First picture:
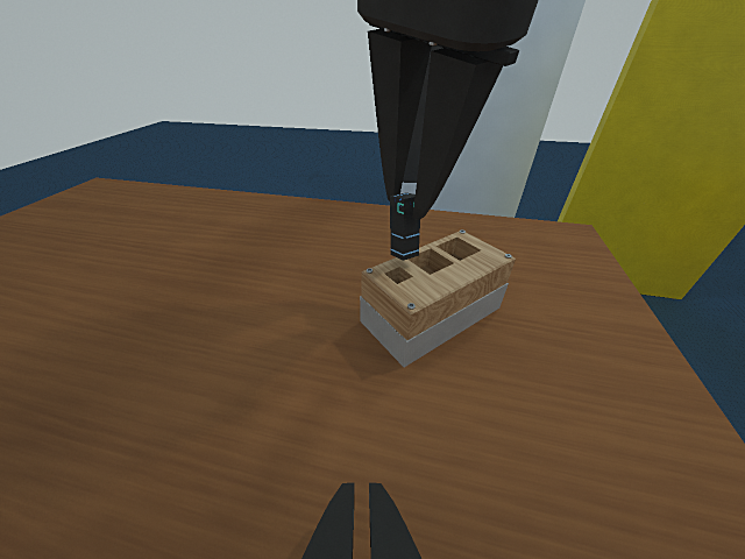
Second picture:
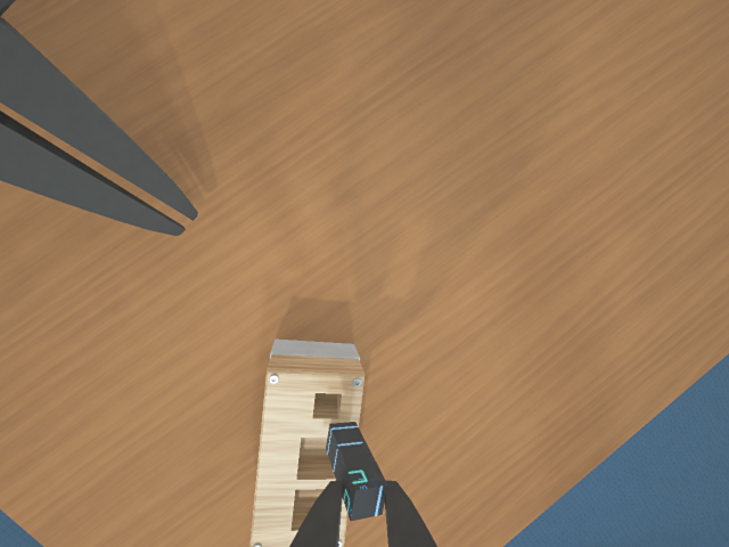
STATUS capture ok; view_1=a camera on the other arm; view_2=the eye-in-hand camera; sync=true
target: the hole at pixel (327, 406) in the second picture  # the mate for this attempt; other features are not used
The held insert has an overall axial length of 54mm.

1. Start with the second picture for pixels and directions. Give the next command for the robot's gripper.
Tilt the held insert's rear end 10° left and 8° towards the camera, pivoting on its tip. Shift the held insert 6.3 mm left and 16.6 mm towards the camera. Then push it straight in.
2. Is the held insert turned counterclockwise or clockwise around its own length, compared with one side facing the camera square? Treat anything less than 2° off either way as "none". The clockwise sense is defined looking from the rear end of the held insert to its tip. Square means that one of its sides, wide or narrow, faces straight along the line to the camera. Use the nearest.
Clockwise
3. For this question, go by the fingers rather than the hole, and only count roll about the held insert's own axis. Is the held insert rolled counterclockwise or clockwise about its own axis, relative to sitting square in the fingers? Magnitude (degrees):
Clockwise, 10°
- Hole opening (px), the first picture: (398, 275)
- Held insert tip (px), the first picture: (404, 255)
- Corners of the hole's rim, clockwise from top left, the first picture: (384, 273), (399, 266), (413, 276), (397, 284)
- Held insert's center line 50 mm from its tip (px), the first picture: (405, 200)
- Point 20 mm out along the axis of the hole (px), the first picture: (400, 256)
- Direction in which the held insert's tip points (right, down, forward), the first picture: [0.05, 0.89, 0.44]
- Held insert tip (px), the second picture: (340, 434)
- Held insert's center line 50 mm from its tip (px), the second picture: (366, 496)
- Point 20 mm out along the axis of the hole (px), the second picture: (329, 422)
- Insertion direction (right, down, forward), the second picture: [-0.17, -0.10, 0.98]
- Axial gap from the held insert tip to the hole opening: 10.5 mm
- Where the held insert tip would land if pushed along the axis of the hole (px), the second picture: (339, 426)
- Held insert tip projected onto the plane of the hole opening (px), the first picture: (403, 264)
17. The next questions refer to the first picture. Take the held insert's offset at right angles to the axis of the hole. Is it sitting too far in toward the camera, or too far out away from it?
Too far out away from it
